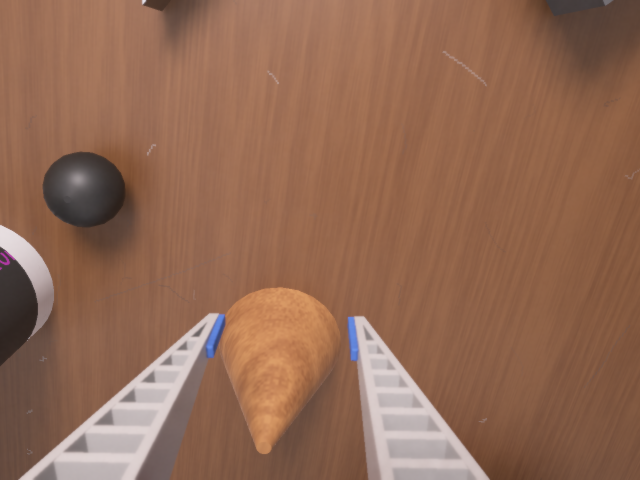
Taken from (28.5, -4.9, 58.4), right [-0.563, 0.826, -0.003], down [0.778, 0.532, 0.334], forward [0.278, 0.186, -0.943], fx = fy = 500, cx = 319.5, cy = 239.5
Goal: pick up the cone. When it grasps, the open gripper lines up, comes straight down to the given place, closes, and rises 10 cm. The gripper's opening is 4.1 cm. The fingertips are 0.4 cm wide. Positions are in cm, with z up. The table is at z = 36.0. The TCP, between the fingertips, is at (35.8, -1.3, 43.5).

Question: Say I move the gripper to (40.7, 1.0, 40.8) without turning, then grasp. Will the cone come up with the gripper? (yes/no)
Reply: yes

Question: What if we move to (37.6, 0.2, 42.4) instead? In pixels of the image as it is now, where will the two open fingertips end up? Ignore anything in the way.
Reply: (241, 360) and (351, 363)

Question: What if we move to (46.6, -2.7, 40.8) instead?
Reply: (83, 452) and (176, 454)

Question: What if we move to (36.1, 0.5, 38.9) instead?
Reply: (277, 291) and (372, 293)

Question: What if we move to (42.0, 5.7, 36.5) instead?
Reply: (303, 407) and (381, 409)
